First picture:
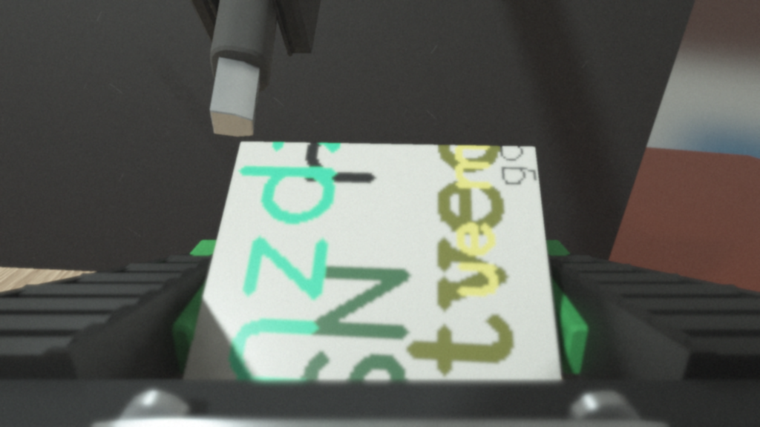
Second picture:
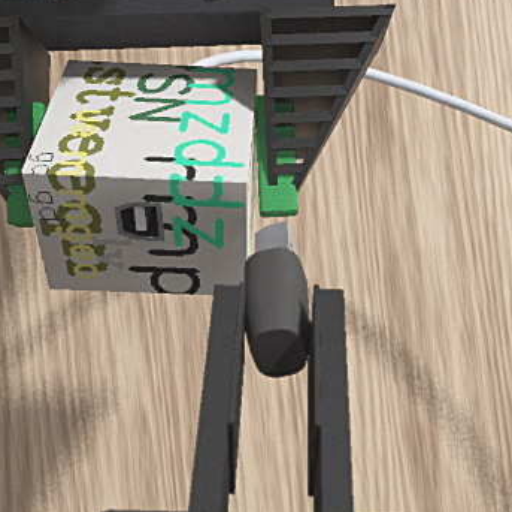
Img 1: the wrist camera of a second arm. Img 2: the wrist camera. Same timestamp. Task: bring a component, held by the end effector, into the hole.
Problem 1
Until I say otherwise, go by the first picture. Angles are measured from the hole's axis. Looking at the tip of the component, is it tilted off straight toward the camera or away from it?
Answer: Away

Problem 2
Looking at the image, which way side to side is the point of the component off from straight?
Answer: Right

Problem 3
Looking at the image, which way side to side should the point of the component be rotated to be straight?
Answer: Left

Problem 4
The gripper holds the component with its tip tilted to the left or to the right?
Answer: The tip is tilted to the right.

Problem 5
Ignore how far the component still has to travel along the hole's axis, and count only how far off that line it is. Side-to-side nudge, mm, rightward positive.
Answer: 29 mm
